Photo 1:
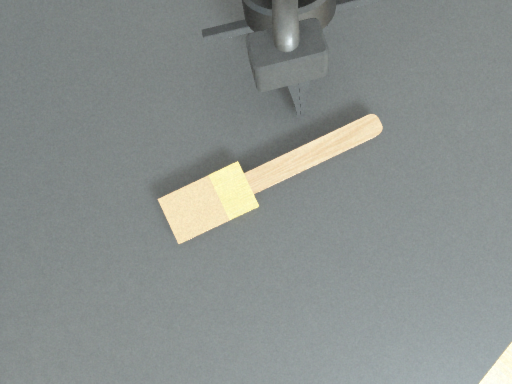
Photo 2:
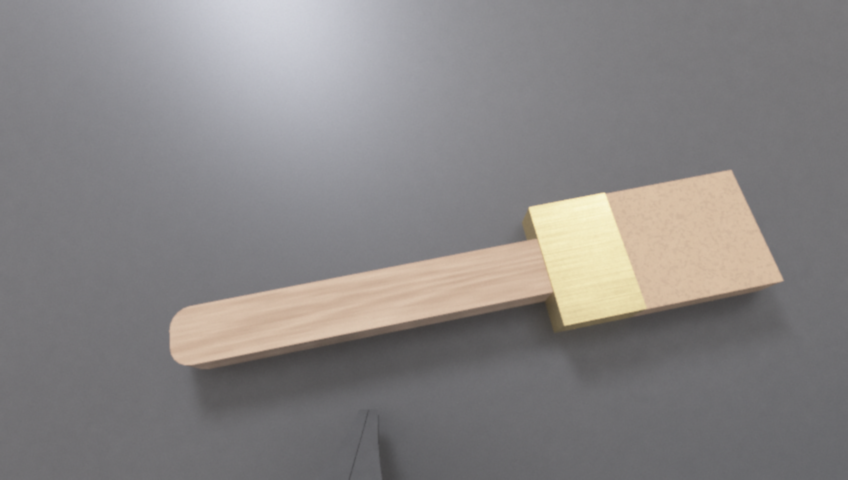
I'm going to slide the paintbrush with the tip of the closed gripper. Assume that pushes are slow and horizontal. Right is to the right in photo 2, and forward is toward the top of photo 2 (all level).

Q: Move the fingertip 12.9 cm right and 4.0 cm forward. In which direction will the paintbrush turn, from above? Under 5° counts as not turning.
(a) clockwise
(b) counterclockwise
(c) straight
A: c
